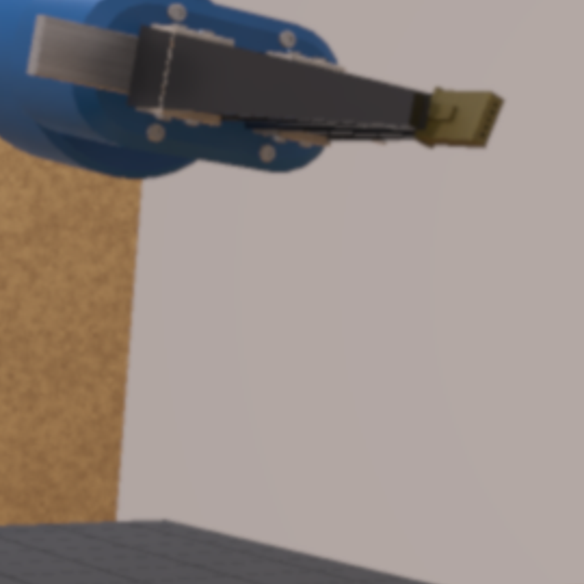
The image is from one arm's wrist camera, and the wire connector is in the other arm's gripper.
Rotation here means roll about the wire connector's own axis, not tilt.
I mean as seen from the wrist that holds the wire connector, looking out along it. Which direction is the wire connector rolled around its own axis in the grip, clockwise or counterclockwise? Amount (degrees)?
17 degrees counterclockwise
